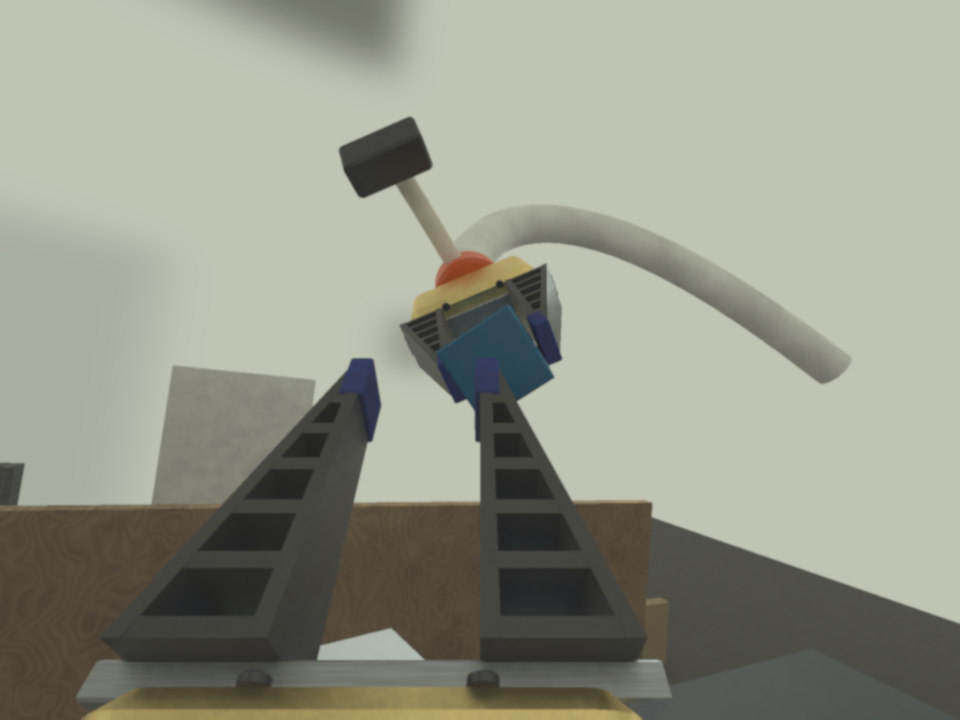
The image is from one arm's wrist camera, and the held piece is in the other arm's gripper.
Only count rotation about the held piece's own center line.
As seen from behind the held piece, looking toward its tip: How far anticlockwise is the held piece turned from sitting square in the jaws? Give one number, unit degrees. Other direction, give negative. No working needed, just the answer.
-11
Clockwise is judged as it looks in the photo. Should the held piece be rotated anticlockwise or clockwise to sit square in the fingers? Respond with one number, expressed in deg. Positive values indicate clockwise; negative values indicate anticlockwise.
11
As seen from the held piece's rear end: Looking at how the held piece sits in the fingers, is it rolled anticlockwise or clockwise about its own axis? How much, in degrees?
clockwise, 11°
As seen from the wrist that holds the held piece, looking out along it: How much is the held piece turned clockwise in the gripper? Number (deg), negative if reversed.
11
